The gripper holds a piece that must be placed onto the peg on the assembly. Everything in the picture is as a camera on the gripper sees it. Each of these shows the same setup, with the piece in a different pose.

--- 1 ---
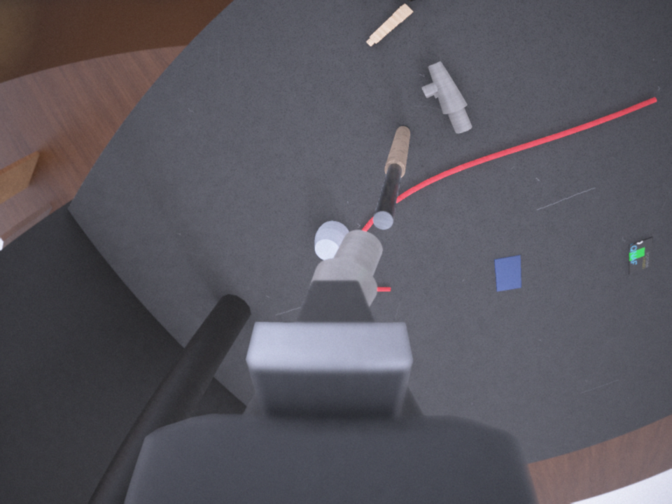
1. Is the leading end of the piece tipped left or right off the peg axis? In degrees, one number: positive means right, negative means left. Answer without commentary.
6

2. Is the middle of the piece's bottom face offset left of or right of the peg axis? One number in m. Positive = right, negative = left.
-0.0052

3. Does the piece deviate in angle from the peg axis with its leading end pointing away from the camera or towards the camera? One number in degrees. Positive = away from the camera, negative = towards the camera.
-12

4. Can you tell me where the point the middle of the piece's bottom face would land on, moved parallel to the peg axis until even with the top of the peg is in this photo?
(371, 218)

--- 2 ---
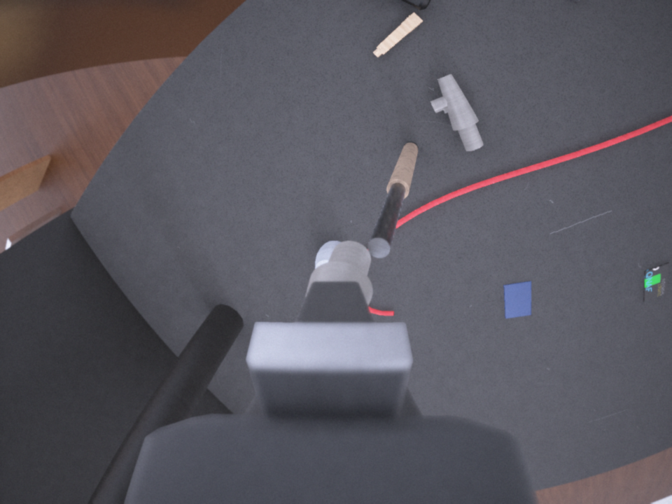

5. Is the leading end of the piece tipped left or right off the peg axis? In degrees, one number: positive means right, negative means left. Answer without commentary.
-3

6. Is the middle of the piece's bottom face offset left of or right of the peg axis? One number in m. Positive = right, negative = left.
-0.0086

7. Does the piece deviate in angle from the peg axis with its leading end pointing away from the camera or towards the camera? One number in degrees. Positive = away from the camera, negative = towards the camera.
-2

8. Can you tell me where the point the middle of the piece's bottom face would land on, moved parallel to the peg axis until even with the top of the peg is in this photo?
(352, 255)

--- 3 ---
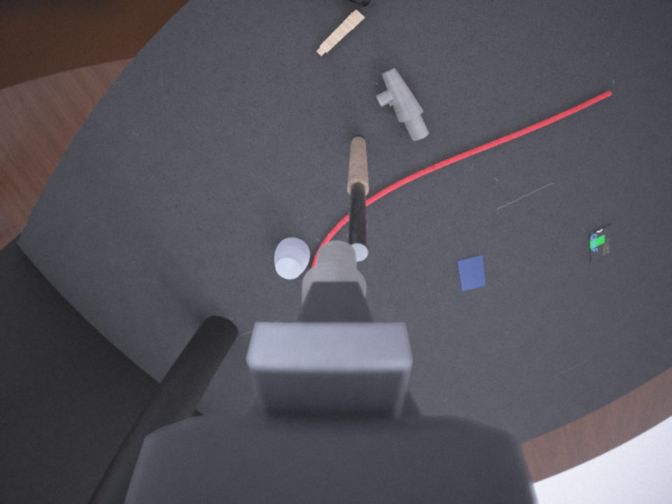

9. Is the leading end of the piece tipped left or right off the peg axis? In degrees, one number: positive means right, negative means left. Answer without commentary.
0

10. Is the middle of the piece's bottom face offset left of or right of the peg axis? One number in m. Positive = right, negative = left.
-0.0081

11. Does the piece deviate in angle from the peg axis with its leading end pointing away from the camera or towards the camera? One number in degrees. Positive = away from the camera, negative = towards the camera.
0

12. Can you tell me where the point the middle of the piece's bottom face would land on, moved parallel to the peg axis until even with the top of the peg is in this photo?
(338, 246)

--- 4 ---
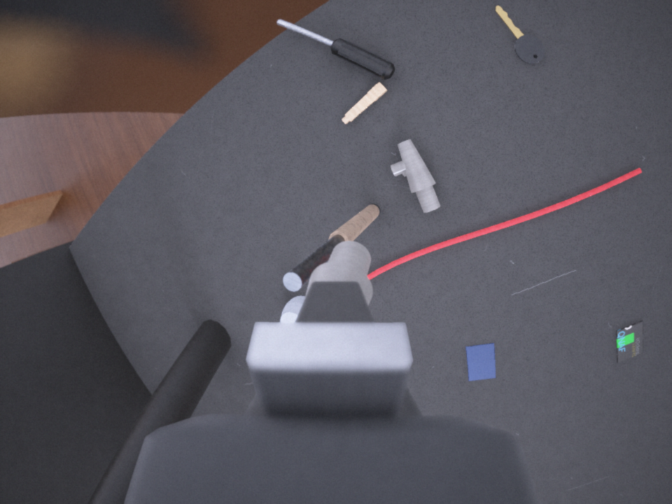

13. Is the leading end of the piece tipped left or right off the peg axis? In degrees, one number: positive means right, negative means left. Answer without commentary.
-4

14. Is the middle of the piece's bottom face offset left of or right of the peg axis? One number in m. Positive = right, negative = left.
0.0273

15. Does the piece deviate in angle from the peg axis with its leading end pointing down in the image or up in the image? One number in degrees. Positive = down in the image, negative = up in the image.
-15

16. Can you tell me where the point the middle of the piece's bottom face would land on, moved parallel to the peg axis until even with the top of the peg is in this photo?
(352, 255)
